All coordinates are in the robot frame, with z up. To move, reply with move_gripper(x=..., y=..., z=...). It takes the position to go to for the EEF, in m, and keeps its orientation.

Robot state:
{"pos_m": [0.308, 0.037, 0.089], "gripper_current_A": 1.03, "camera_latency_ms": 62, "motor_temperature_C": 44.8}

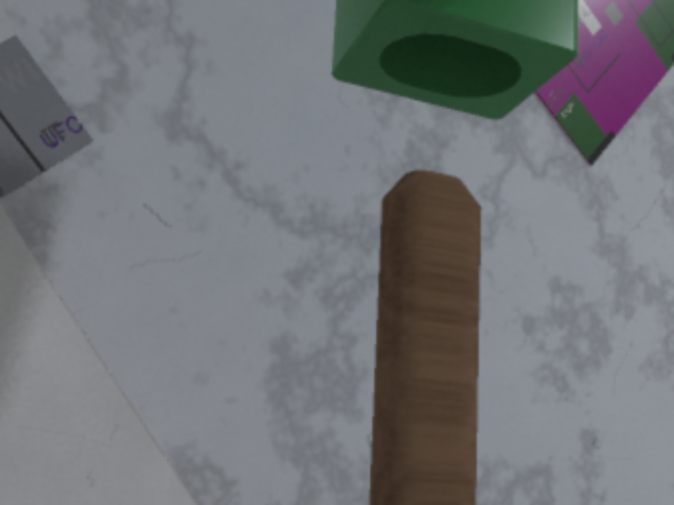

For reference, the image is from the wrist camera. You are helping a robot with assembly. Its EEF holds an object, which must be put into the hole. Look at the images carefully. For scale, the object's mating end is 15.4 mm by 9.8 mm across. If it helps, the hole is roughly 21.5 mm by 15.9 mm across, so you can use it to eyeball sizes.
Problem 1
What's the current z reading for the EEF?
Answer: 0.089 m
